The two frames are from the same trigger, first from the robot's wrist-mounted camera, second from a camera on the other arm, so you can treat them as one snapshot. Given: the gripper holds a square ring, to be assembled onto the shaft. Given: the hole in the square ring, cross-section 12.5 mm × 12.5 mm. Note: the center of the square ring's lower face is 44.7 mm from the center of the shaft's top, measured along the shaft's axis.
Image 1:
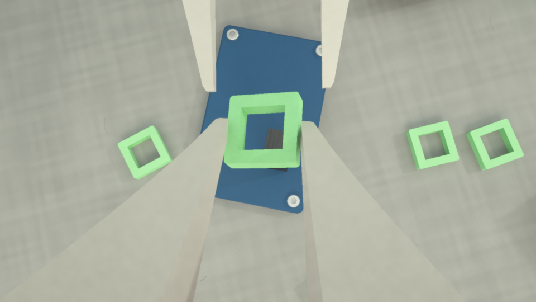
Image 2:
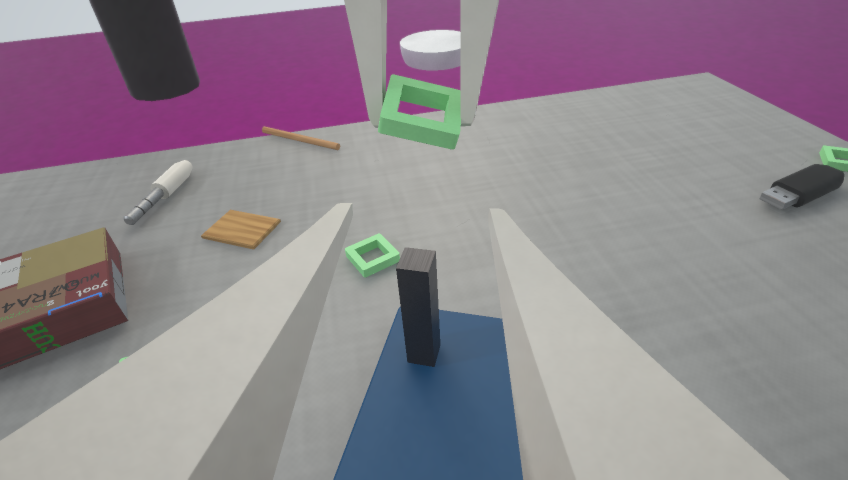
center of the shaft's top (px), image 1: (278, 143)
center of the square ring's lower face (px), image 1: (266, 133)
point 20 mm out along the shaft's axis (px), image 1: (279, 133)
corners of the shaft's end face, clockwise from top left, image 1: (268, 128), (294, 133), (289, 159), (263, 154)
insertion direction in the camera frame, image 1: [0.02, 0.15, 0.99]
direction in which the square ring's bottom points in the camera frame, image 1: [0.28, 0.32, 0.91]
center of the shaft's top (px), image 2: (416, 259)
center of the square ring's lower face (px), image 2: (420, 119)
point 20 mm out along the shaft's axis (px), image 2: (411, 207)
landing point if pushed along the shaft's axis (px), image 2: (428, 249)
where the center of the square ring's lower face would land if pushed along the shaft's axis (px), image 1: (269, 156)
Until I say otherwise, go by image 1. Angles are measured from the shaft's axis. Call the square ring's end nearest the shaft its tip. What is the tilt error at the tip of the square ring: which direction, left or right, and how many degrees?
Right, 15°
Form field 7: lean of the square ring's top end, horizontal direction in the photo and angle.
Left, 15°
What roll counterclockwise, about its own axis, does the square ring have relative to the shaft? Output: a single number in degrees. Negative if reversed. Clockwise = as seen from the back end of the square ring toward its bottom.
9
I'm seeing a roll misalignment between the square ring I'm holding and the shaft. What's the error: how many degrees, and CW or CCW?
9° CCW
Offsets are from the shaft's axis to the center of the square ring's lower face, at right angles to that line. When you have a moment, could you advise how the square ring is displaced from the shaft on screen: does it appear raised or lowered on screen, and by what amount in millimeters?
Lowered, 4.7 mm
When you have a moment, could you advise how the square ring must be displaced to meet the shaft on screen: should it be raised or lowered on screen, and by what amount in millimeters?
Raised, 4.7 mm
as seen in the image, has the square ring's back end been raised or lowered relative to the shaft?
it's been raised.
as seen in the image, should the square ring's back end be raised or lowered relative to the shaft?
it should be lowered.
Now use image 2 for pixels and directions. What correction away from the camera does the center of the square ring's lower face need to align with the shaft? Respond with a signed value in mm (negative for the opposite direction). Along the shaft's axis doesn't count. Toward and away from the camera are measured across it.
-4.4
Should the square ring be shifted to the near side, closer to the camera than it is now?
Yes
